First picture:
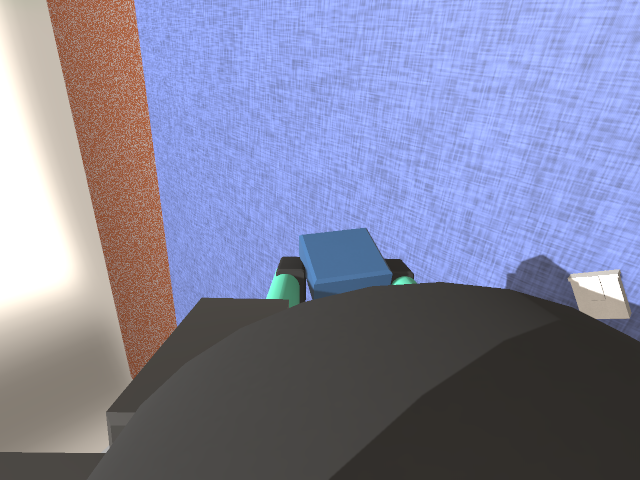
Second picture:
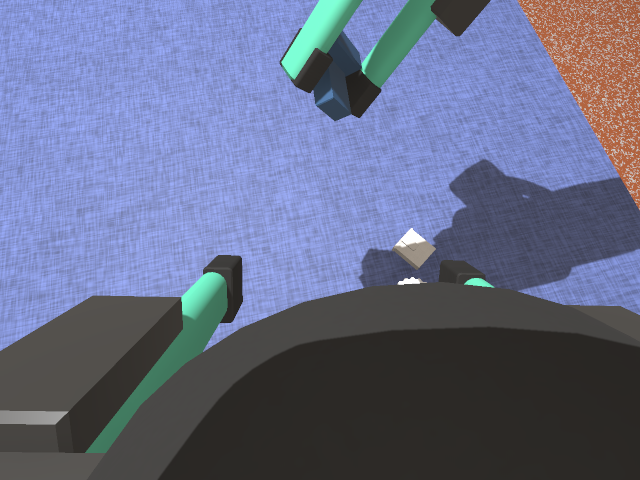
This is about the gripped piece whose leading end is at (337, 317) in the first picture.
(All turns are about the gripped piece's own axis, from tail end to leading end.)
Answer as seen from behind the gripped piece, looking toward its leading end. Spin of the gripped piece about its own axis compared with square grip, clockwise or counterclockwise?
counterclockwise
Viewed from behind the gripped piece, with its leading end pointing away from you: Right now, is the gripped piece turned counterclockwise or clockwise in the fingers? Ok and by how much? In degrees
13° counterclockwise
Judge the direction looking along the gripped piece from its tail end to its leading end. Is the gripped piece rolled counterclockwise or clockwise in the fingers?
counterclockwise
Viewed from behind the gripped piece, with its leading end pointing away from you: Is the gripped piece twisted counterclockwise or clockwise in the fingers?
counterclockwise
